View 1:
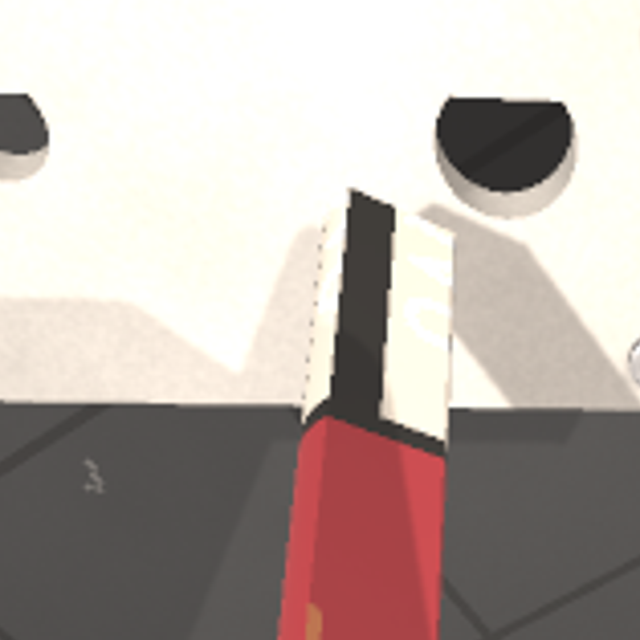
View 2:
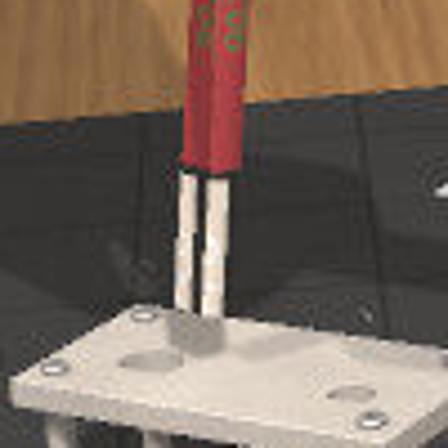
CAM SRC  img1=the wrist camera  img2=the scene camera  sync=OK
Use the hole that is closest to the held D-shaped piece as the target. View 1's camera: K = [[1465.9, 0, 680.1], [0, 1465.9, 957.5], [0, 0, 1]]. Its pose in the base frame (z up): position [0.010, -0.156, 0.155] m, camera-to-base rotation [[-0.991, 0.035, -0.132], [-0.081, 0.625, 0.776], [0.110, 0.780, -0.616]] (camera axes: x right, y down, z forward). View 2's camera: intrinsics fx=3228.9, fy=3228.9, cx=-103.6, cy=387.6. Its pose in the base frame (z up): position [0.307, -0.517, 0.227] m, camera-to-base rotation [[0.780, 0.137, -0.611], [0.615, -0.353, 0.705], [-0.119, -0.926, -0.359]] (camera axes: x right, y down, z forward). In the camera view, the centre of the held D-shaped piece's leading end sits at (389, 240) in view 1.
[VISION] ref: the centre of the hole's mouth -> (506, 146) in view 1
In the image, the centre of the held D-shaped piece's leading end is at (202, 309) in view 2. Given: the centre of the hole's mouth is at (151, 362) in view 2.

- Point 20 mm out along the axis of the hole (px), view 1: (516, 268)
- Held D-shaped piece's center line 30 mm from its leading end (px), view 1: (368, 526)
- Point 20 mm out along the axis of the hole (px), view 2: (140, 251)
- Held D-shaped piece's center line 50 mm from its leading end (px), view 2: (218, 11)
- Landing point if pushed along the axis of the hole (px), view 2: (207, 363)
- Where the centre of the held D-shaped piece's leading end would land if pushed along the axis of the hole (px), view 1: (391, 183)
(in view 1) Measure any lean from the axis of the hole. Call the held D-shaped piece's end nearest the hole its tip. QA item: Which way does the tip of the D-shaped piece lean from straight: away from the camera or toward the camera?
The tip leans 10.0° toward the camera.
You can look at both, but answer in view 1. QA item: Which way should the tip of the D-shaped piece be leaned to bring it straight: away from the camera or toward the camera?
The tip should be leaned 10.0° away from the camera.
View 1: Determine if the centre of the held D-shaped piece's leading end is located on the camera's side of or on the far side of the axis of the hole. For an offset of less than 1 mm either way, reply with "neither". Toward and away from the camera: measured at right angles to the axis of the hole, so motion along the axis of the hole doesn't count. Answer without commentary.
Far side
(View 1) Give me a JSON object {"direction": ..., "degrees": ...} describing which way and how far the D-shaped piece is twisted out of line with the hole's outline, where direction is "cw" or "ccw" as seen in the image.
{"direction": "cw", "degrees": 23.6}
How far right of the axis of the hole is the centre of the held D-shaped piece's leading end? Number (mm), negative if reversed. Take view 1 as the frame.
-9.3
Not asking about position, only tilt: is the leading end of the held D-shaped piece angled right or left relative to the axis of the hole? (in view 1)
Right
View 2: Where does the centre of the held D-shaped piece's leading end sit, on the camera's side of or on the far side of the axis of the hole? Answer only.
Camera's side
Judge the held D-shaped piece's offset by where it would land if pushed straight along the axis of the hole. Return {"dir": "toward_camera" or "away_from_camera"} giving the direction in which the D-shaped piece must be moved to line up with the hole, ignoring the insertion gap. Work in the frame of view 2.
{"dir": "away_from_camera"}
